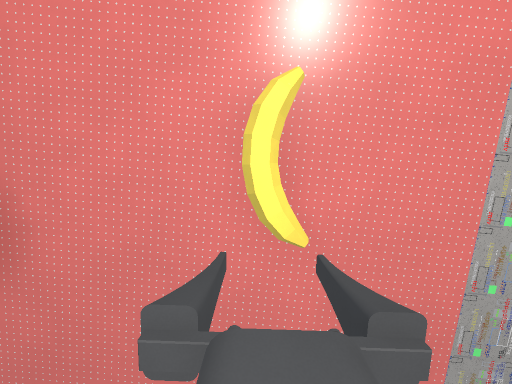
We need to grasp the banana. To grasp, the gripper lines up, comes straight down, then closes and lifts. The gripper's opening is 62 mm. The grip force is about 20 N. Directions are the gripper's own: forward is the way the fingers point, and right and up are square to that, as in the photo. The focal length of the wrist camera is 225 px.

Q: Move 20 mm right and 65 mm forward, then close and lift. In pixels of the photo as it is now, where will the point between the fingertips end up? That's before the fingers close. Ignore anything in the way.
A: [287, 233]

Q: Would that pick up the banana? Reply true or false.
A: false

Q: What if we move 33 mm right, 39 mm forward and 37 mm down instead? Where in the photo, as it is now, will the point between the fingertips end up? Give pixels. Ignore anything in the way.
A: [304, 284]

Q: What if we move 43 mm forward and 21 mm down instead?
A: [267, 263]

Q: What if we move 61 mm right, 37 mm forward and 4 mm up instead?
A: [341, 241]

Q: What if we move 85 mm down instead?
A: [267, 371]

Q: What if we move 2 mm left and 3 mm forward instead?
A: [268, 260]

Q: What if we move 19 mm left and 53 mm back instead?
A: [236, 311]

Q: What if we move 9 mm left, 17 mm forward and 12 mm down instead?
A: [258, 267]

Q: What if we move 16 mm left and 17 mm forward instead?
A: [248, 252]
